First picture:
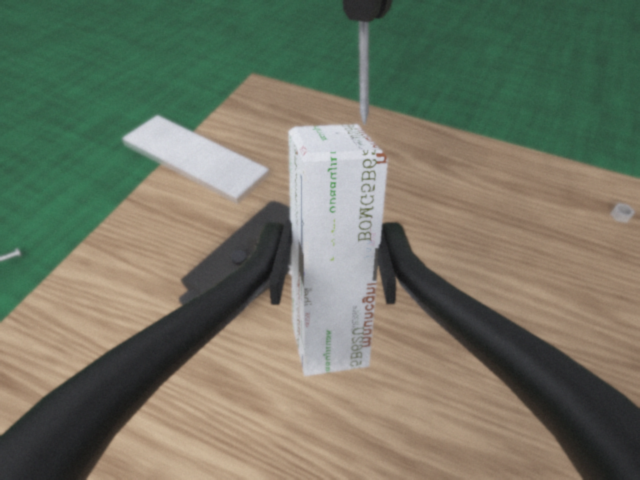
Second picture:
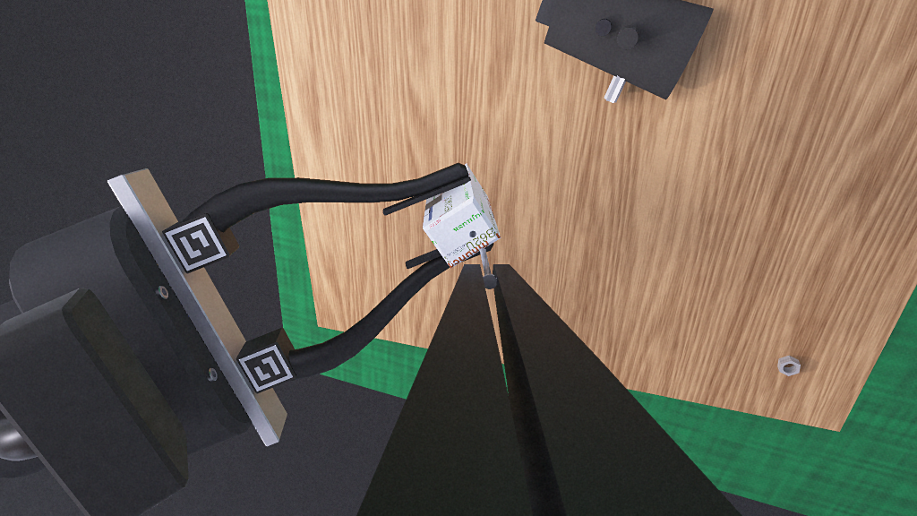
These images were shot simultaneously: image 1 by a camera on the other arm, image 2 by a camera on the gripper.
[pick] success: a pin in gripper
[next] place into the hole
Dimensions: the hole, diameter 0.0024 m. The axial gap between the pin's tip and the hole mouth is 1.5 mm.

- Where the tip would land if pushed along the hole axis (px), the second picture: [482, 246]
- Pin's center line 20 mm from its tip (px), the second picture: [486, 266]
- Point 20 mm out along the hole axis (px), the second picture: [476, 255]
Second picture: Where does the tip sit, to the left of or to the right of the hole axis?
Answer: Right
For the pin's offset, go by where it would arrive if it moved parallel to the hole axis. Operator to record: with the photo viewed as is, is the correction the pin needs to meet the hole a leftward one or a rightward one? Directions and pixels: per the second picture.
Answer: Leftward
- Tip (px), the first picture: [364, 124]
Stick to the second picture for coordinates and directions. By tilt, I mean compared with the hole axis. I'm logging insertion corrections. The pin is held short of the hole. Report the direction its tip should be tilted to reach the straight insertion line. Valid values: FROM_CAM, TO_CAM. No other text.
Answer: TO_CAM
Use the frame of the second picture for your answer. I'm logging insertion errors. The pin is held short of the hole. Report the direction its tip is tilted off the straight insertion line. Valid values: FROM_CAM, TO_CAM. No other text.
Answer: FROM_CAM
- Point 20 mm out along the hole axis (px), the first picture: [344, 36]
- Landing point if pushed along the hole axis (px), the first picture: [364, 131]
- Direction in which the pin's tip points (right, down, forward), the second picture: [0.00, -0.30, 0.95]
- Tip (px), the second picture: [482, 248]
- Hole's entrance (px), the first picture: [341, 132]
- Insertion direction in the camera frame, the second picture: [-0.01, -0.36, 0.93]
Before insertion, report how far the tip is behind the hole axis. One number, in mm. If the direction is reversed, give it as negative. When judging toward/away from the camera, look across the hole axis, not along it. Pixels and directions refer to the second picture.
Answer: 5
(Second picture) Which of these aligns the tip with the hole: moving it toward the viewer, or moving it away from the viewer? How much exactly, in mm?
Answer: 5 mm toward
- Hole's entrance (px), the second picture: [473, 234]
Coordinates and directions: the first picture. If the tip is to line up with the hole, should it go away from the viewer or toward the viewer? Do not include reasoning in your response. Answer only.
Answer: Toward
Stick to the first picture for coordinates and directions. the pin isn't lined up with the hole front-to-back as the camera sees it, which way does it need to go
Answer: forward, toward the camera
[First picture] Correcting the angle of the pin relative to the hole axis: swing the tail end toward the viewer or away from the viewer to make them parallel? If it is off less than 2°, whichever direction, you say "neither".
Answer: neither
